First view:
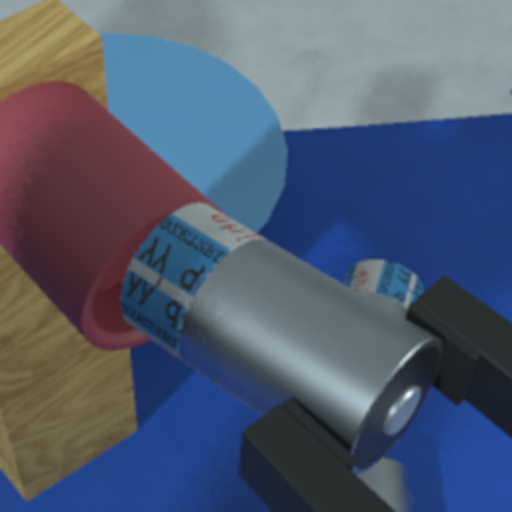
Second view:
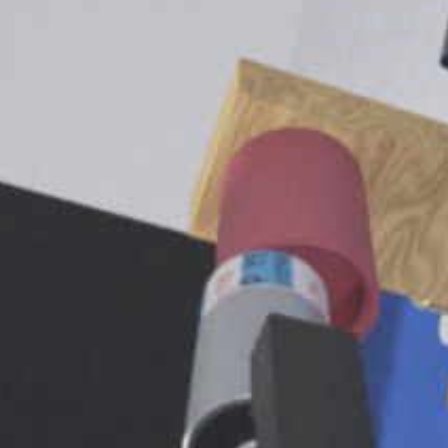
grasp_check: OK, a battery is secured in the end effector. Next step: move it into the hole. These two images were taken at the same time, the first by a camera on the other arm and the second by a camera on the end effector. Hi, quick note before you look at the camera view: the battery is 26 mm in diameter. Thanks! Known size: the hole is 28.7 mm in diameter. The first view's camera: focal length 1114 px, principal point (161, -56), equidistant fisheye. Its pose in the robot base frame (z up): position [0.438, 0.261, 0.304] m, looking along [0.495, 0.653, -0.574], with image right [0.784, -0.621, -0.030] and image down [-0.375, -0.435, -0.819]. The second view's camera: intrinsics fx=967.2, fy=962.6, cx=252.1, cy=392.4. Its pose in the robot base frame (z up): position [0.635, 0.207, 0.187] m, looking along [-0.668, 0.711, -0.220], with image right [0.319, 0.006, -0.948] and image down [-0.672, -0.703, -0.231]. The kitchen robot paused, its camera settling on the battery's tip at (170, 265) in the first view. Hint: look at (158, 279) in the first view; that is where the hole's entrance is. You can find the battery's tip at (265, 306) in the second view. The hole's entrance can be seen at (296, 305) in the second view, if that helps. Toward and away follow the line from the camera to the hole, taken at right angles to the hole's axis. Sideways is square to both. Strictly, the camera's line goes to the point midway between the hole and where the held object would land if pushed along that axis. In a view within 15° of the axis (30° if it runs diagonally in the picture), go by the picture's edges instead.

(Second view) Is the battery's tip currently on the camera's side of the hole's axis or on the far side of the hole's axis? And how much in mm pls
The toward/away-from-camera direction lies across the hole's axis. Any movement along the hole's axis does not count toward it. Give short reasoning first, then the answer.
The second view: tip at (265, 306), hole at (296, 305)
The first view: tip at (170, 265), hole at (158, 279)
Let g be the gap along the axis, d the offset away from the second view's camera, and s the offset to the right in the second view
s ≈ -6.6 mm
In the second view it looks -0.3 mm out along the axis: 0.64 g + 0.77 d + 0.02 s = -0.3
In the first view it looks -0.3 mm out along the axis: 0.87 g - 0.03 d + 0.5 s = -0.3
Solving: g = 3.3 mm, d = -3.0 mm
Final answer: Camera's side, 3.0 mm
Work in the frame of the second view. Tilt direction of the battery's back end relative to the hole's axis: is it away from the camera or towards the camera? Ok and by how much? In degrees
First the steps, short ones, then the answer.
Tip at (265, 306)
10 mm back along its center line: (264, 331)
If it were straight, that would be at (265, 337)
The difference has a component of 5.9 px towards the camera
At about 3.76 px/mm, that's 5.9 / 3.76 = 1.6 mm
Its back end leans asin(1.6 / 10) = 9° that way, so its tip points away from the camera
Final answer: Towards, 9 deg
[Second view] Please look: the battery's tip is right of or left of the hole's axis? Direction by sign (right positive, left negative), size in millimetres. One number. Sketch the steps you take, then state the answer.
Tip at (265, 306), hole at (296, 305)
Gap along the axis ≈ 3.3 mm
Pushed straight in, it lands at (265, 295)
Its miss has a component of 31.3 px left
Scale that way ≈ 4.75 px/mm
Offset = 31.3 / 4.75 = 6.6 mm
Final answer: -6.6
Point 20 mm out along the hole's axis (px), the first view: (228, 346)
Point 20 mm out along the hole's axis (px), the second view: (299, 370)
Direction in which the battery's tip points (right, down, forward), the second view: [0.02, -0.58, 0.81]
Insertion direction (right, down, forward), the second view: [0.01, -0.70, 0.71]
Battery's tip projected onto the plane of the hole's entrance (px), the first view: (159, 254)
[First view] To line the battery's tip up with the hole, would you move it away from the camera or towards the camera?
Away
